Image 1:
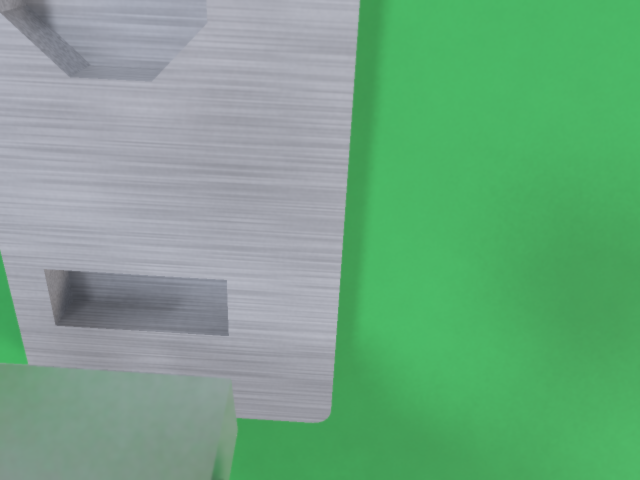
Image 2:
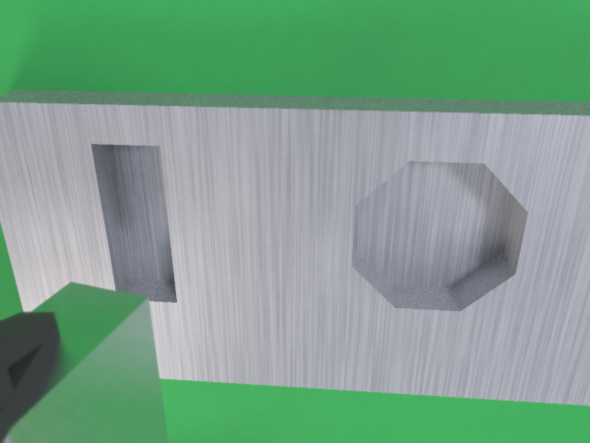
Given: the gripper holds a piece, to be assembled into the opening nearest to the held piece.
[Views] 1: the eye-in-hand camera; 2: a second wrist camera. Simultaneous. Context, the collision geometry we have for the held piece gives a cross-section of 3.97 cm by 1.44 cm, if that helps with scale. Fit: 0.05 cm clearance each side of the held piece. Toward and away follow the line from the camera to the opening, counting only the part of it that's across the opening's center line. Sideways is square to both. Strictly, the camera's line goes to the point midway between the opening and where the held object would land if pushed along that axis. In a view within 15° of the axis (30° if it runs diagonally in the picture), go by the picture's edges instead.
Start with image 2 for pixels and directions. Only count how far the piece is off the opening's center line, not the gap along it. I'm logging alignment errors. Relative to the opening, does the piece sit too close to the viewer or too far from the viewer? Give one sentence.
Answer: It sits too far from the viewer.
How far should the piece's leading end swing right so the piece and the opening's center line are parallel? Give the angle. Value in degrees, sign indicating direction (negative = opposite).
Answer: -12
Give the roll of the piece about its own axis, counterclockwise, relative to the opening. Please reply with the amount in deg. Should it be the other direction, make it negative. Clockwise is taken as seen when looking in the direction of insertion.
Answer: 0
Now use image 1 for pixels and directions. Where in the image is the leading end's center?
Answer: [109, 394]
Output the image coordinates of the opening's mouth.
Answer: [138, 303]
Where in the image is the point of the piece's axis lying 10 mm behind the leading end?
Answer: [87, 454]
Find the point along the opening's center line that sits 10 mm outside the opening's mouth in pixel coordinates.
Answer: [123, 330]
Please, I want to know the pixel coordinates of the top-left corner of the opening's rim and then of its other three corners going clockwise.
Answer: [43, 269], [226, 279], [228, 336], [55, 325]
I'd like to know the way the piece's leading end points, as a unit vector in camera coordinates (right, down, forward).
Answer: [0.06, -0.67, 0.74]
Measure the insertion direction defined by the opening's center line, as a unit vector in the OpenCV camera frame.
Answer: [0.04, -0.47, 0.88]
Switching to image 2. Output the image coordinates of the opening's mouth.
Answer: [136, 228]
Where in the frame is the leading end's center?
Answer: [127, 384]
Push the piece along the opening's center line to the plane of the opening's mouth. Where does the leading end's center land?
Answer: [189, 265]
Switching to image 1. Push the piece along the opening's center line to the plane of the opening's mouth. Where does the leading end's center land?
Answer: [176, 261]
